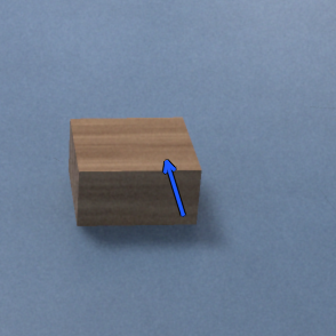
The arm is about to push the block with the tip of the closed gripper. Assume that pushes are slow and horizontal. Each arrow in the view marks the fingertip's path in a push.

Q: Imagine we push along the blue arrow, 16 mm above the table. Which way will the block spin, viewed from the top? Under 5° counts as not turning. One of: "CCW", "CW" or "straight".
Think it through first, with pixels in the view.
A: The push goes from (183, 214) to (166, 161).
In the view, it goes mostly up.
The center of mass is at (131, 170). Projected to the push's height, it's at (132, 154).
The push's line passes right of the center of mass.
Pushing up, right of the center of mass, turns it counterclockwise.
Answer: CCW
